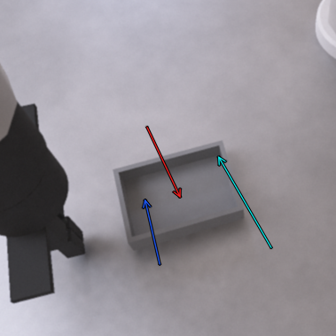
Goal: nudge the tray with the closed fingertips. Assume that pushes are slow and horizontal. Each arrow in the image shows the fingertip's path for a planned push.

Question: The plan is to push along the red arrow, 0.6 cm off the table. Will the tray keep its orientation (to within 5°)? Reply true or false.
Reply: true
